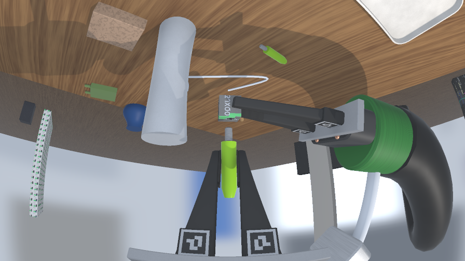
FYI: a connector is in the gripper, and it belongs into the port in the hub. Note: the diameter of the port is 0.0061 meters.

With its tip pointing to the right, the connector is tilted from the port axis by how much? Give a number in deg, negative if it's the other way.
-1
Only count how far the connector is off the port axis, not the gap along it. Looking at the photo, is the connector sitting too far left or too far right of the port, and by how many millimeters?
Too far left, 1.5 mm
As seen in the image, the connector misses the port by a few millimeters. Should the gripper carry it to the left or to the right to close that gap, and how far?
To the right, 1.5 mm
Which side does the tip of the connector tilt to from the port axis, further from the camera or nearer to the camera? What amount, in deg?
5° further
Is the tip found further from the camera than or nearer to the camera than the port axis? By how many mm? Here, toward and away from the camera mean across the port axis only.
Hard to tell from this view: somewhere between 4.0 mm nearer and 14.0 mm further. I'd look again from closer, or from another side.
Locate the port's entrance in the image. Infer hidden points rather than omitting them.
(230,118)
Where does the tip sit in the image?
(228,127)
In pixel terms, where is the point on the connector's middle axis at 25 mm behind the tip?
(228,161)
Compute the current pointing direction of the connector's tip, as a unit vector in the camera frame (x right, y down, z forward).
[-0.01, -0.98, 0.21]
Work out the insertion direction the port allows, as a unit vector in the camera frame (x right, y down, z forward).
[0.01, -0.99, 0.12]
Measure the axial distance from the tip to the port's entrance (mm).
6.8
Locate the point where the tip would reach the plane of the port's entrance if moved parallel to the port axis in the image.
(228,118)
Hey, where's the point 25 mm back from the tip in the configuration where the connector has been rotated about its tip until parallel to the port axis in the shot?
(228,161)
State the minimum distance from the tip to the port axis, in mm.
1.7
